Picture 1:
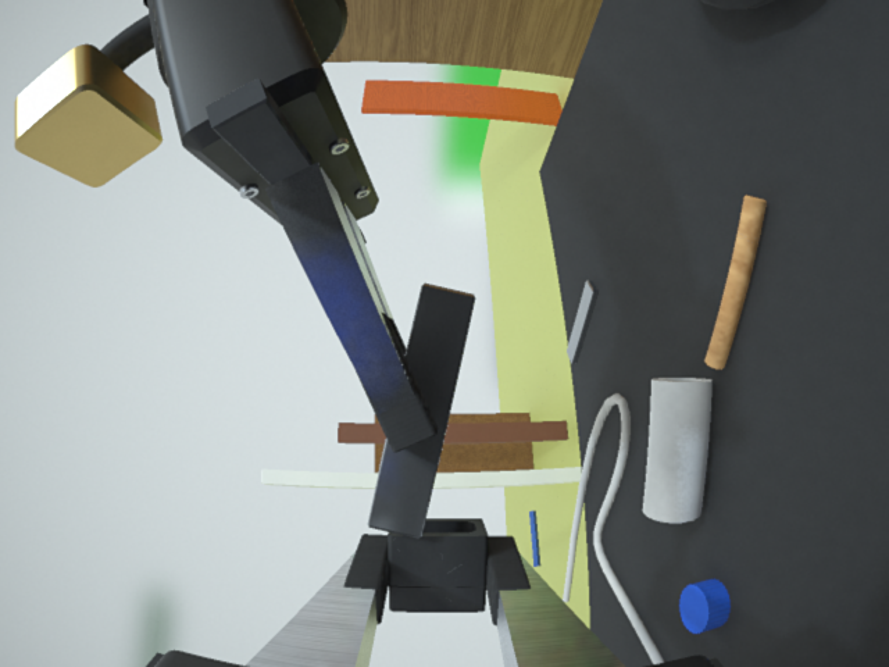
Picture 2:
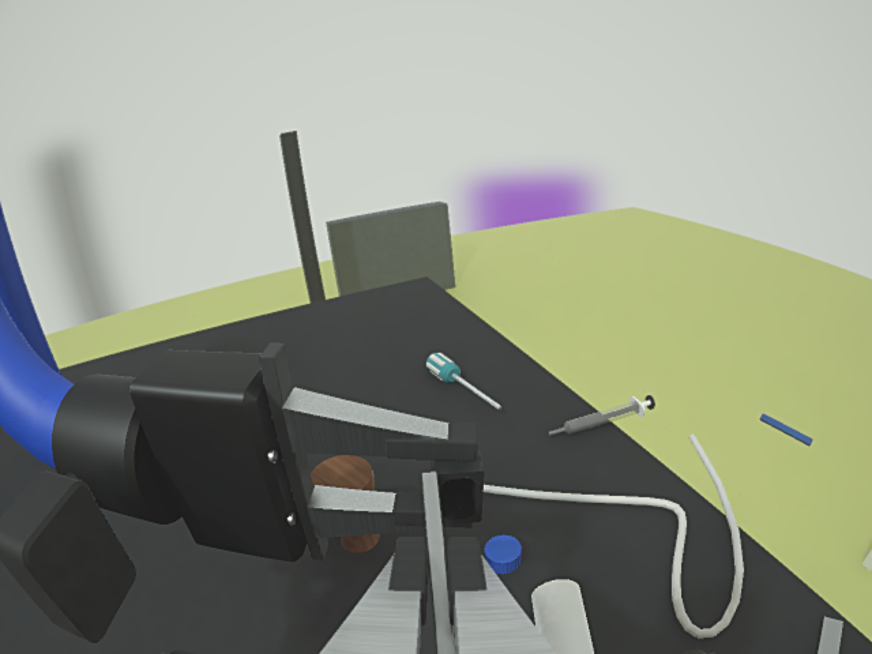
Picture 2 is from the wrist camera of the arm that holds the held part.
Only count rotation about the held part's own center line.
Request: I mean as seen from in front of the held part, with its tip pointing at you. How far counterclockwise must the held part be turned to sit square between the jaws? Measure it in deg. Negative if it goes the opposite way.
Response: 2
